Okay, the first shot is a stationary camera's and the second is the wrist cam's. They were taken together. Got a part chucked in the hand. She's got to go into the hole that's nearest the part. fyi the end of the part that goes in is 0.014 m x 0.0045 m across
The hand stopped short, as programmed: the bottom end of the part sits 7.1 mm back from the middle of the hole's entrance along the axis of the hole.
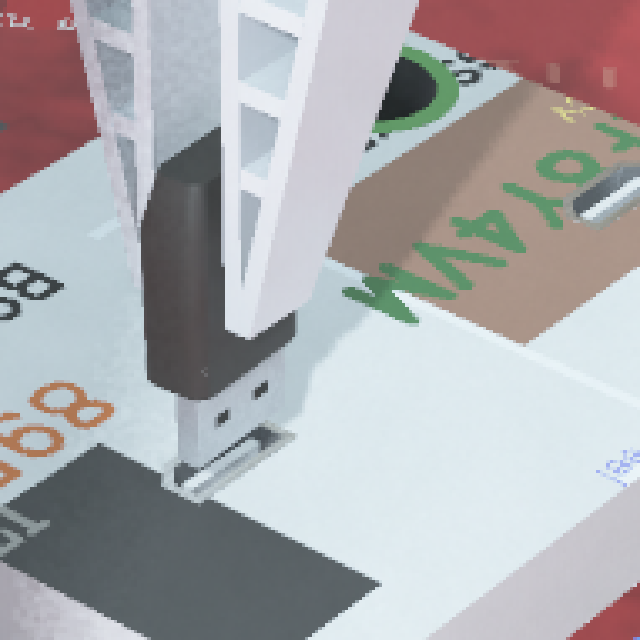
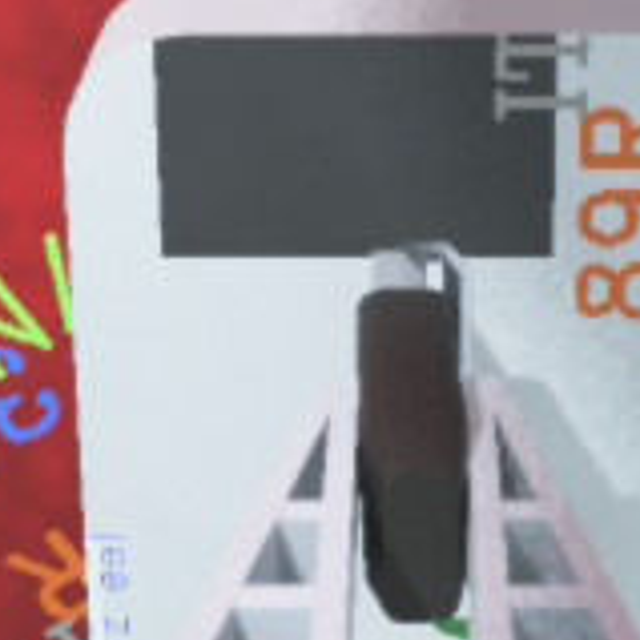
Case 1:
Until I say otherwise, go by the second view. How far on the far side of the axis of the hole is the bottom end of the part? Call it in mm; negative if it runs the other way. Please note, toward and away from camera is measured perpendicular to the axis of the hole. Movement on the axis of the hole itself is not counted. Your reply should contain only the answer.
-4.5
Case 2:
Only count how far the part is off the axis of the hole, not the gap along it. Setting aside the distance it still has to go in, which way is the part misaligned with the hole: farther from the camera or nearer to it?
Nearer
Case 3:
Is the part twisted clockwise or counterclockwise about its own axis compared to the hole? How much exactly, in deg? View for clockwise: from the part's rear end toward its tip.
0 deg
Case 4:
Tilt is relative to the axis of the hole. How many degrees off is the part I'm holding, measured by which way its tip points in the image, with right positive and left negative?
-4°
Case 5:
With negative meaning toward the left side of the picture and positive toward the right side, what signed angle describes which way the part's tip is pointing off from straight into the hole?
-4°
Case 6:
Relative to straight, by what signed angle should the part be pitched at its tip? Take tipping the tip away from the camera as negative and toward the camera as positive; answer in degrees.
+3°
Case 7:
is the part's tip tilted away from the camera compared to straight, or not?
yes
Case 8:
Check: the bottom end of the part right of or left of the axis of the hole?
Left
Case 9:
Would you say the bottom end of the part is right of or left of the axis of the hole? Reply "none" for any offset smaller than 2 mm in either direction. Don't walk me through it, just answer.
Left
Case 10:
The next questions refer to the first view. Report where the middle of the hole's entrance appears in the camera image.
(222, 456)
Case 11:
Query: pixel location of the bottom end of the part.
(225, 431)
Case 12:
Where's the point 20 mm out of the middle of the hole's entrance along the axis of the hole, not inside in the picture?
(231, 294)
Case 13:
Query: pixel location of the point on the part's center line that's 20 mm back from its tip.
(219, 264)
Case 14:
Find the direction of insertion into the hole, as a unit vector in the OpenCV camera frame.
[-0.02, 0.78, 0.62]
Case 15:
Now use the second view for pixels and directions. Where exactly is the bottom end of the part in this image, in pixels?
(396, 320)
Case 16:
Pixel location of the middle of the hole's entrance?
(434, 320)
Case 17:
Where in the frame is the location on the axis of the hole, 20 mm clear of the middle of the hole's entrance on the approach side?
(437, 452)
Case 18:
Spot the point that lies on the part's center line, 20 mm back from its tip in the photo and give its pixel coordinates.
(410, 448)
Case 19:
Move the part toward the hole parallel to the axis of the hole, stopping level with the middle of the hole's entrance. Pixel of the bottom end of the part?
(397, 279)
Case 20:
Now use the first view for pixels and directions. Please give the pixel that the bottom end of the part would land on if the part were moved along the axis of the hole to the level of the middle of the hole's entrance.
(222, 488)
